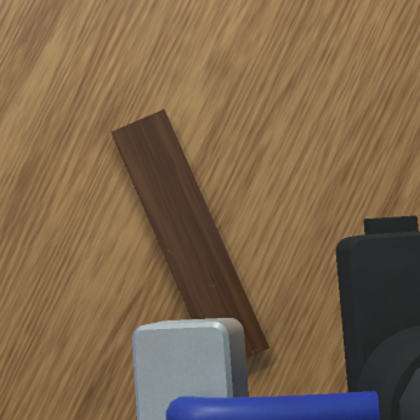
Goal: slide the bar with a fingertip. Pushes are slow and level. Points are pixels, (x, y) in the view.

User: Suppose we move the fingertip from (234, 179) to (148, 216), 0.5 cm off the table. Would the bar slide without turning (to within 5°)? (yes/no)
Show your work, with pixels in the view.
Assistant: In the view, it goes mostly left.
The center of mass is at (189, 238).
The push's line passes above the center of mass.
Pushing left, above the center of mass, turns it counterclockwise.
Answer: no
